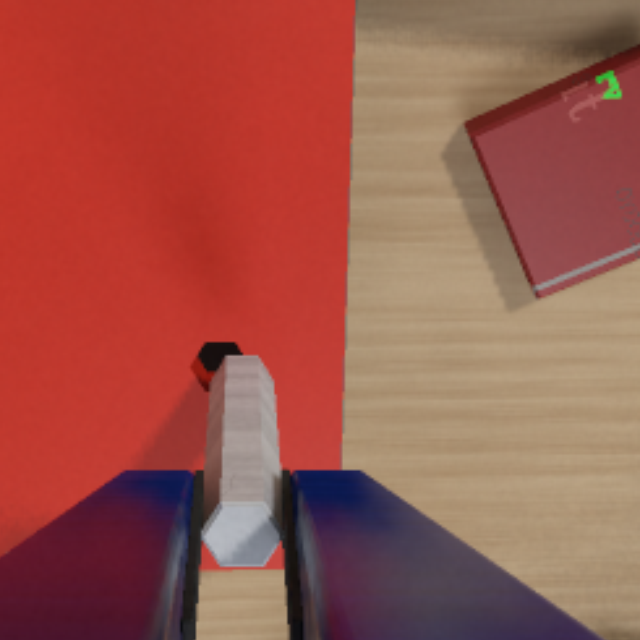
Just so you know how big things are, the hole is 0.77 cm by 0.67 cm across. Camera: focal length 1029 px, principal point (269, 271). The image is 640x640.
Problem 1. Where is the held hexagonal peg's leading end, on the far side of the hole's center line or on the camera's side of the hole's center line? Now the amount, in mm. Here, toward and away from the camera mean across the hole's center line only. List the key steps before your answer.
Tip at (242, 380), hole at (220, 367)
Gap along the axis ≈ 7.5 mm
Pushed straight in, it lands at (242, 356)
Its miss has a component of 10.9 px towards the camera
Scale that way ≈ 7.45 px/mm
Offset = 10.9 / 7.45 = 1.5 mm
Final answer: Camera's side, 1.5 mm
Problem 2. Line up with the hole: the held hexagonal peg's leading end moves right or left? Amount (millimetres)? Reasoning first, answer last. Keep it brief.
Tip at (242, 380), hole at (220, 367)
Gap along the axis ≈ 7.5 mm
Pushed straight in, it lands at (242, 356)
Its miss has a component of 21.7 px right
Scale that way ≈ 7.98 px/mm
Offset = 21.7 / 7.98 = 2.7 mm
Final answer: Left, 2.7 mm
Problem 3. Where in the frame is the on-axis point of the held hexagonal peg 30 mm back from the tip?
(242, 508)
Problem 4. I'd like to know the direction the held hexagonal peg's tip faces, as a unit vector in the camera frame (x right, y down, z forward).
[-0.02, -0.29, 0.96]
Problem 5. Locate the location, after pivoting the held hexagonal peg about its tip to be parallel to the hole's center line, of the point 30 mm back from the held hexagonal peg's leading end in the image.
(242, 508)
